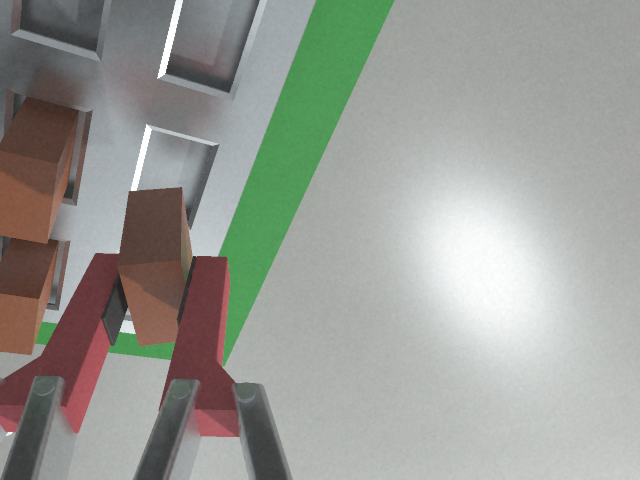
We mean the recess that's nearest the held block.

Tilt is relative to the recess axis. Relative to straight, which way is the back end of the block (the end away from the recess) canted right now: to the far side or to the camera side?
Camera side
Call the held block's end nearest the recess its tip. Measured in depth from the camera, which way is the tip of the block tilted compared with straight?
Away from the camera
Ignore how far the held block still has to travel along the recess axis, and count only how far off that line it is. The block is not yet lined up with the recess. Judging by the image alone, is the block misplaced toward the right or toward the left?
Toward the left
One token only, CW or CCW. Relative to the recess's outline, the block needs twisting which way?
CW
